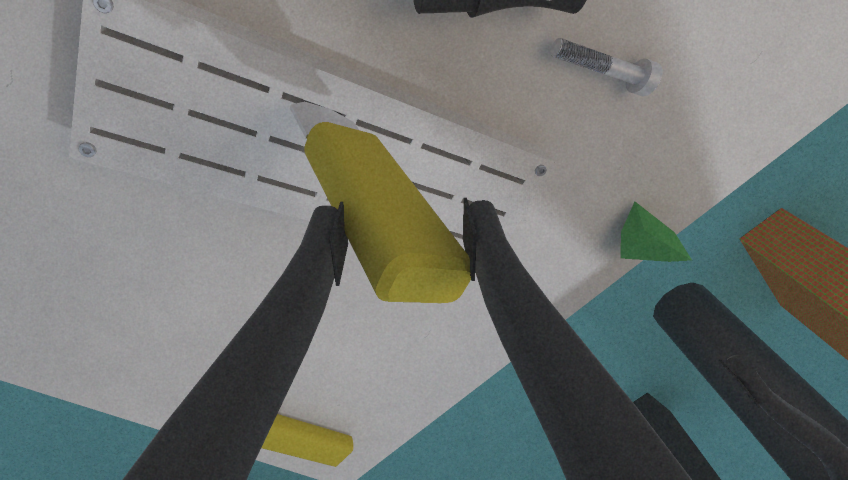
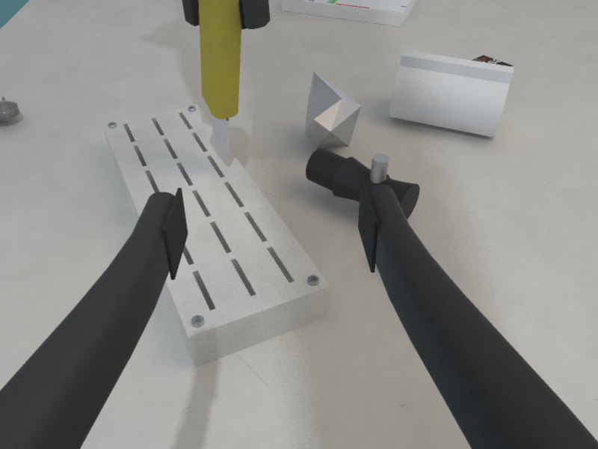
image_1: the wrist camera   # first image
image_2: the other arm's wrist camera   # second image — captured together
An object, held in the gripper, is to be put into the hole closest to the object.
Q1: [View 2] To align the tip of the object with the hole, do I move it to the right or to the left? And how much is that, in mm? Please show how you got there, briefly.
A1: Tip at (219, 148), hole at (215, 165)
Gap along the axis ≈ 10.2 mm
Pushed straight in, it lands at (221, 164)
Its miss has a component of 6.3 px to the right
Scale that way ≈ 1.79 px/mm
Offset = 6.3 / 1.79 = 3.5 mm
So: 3.5 mm left
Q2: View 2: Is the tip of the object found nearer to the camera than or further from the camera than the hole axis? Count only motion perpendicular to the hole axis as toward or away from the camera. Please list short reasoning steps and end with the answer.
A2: View 2: tip at (219, 148), hole at (215, 165)
View 1: tip at (316, 106), hole at (314, 106)
Let g be the gap along the axis, d the offset away from view 2's camera, and s the offset to the right in view 2
s ≈ 3.5 mm
In view 2 it looks 9.3 mm out along the axis: 0.84 g + 0.55 d = 9.3
In view 1 it looks 0.9 mm across the axis (right is positive): -0.81 d + 0.59 s = 0.9
Solving: g = 10.1 mm, d = 1.4 mm
So: Further
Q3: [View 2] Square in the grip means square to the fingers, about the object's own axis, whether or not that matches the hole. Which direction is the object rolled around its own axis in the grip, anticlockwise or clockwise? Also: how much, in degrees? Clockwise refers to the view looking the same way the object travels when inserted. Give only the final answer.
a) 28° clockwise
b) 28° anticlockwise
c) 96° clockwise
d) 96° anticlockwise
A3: a
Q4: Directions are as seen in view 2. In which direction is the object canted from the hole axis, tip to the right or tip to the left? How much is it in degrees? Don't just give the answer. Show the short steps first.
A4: Tip at (219, 148)
50 mm back along its center line: (219, 72)
If it were straight, that would be at (211, 60)
The difference has a component of 7.0 px to the right
At about 2.1 px/mm, that's 7.0 / 2.1 = 3.3 mm
Its tail end leans asin(3.3 / 50) = 4° that way, so its tip points to the left
So: 4° left
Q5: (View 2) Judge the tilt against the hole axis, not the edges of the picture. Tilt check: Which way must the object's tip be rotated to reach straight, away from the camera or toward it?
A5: The tip must be rotated 14° toward the camera.
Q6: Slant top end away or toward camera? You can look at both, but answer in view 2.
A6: away
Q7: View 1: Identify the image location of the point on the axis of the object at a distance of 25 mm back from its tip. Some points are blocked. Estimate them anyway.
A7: (336, 137)
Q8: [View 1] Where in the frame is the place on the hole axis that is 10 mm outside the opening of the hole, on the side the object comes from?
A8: (314, 115)
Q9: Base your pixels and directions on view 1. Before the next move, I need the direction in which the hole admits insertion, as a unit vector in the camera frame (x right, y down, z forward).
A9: [-0.20, -0.55, 0.81]
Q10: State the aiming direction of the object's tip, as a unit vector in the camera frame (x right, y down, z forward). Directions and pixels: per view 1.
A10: [-0.41, -0.60, 0.69]
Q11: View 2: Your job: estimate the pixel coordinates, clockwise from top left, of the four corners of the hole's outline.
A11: (206, 155), (210, 154), (224, 176), (220, 177)
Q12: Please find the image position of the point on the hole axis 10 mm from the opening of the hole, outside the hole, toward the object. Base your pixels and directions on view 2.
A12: (213, 150)
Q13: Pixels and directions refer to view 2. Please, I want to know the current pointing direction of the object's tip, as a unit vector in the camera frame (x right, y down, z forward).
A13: [-0.12, 0.59, 0.80]
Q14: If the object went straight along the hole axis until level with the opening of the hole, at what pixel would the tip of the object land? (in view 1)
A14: (316, 97)
